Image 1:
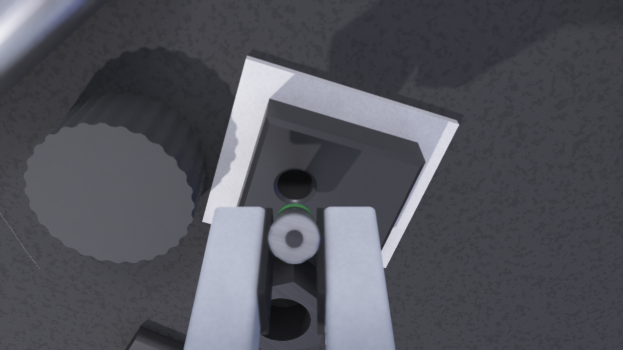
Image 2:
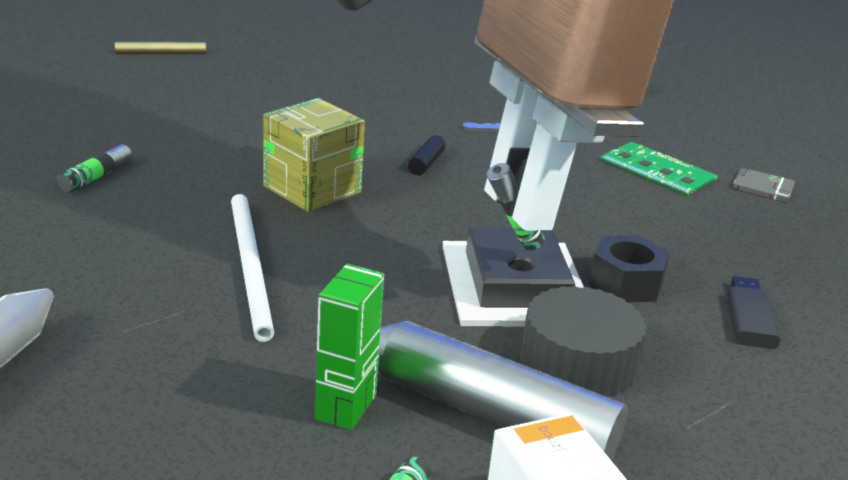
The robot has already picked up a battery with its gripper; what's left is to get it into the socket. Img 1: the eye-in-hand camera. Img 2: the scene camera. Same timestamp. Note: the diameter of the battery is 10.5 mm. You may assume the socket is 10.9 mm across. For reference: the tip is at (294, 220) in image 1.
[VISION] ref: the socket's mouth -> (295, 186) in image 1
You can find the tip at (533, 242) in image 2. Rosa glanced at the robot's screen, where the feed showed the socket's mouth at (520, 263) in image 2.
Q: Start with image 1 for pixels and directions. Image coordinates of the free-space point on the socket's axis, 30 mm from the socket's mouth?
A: (292, 249)
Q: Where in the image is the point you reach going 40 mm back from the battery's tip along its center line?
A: (294, 236)
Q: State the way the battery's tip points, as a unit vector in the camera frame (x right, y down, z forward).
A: [-0.03, 0.00, 1.00]
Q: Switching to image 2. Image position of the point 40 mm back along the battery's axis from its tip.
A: (501, 177)
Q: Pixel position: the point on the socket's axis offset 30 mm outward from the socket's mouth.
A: (529, 204)
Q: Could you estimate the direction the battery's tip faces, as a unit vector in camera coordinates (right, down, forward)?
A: [0.41, 0.69, 0.60]
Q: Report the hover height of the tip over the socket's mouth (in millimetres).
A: 10.1 mm
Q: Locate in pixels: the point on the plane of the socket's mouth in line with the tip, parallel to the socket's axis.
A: (530, 262)
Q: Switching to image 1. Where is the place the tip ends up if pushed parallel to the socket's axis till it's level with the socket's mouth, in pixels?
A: (295, 200)
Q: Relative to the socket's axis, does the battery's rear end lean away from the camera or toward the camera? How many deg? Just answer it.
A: toward, 30 deg
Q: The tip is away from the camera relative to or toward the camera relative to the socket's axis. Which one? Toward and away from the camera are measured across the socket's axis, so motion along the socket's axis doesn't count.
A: away
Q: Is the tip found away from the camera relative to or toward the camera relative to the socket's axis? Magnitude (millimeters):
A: away, 5.1 mm
